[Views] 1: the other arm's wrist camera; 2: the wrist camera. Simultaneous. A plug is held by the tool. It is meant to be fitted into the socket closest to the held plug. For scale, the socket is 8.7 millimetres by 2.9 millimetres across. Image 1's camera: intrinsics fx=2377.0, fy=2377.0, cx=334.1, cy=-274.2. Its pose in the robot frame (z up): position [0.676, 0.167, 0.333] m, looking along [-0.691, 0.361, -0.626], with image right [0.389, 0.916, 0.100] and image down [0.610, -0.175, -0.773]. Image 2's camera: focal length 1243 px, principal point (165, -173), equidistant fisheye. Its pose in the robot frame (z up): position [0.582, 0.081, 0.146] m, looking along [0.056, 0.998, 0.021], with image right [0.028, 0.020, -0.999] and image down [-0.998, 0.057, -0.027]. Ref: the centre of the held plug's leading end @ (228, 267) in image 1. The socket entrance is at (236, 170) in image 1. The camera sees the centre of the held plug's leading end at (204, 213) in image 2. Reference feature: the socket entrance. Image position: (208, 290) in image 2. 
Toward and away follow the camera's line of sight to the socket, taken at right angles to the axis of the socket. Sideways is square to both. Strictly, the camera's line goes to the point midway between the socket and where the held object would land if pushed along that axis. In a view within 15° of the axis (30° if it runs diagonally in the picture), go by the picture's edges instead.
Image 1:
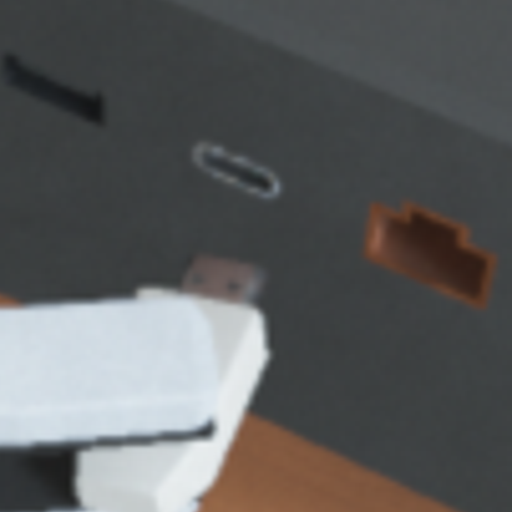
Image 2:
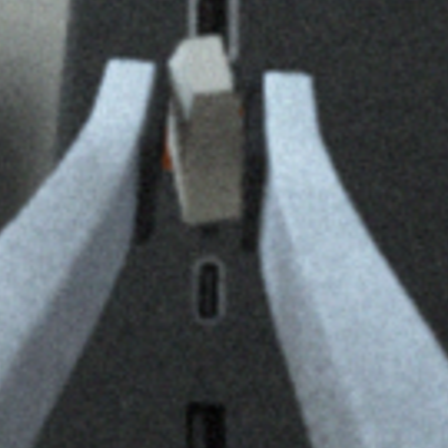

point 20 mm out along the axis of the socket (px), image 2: (214, 224)
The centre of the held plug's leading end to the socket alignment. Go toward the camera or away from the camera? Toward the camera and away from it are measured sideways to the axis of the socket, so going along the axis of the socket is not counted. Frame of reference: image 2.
toward
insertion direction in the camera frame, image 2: [0.00, 0.70, 0.71]
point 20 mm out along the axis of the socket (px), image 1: (141, 308)
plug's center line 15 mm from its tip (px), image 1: (174, 384)
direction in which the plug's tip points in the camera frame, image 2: [0.01, 0.79, 0.61]
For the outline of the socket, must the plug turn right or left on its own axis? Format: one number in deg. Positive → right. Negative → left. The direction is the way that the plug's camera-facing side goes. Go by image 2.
-11
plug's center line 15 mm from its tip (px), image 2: (205, 141)
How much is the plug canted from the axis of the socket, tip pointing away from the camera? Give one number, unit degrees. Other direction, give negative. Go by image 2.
-7
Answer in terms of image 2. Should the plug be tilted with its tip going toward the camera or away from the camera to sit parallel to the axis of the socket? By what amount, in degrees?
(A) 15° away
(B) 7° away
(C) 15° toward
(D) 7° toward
B
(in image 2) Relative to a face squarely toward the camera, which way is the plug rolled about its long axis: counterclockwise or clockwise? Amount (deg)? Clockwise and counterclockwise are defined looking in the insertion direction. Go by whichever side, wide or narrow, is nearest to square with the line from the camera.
counterclockwise, 11°
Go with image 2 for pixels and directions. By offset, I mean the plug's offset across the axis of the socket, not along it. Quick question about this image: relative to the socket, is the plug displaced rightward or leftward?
It's displaced leftward.
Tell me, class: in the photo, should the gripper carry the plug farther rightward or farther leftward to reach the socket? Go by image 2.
It should carry it farther rightward.
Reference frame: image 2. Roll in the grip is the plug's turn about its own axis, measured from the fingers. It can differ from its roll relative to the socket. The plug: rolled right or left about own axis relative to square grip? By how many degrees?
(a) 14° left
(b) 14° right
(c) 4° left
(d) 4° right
b
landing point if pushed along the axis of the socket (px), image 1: (283, 184)
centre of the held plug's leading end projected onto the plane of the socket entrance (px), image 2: (201, 254)
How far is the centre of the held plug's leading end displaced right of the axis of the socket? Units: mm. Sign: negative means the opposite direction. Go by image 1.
4.8
